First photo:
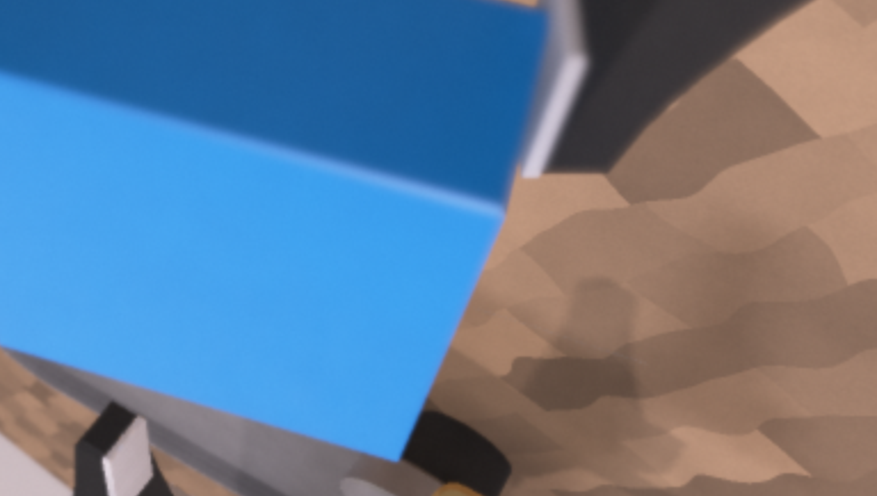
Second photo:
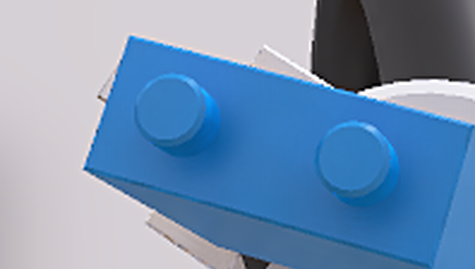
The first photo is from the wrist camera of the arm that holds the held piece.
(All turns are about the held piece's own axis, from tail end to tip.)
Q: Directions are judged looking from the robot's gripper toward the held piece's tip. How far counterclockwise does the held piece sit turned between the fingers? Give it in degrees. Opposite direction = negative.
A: -17
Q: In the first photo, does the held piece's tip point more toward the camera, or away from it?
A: away
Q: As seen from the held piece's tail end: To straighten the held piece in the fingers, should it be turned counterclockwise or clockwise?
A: counterclockwise
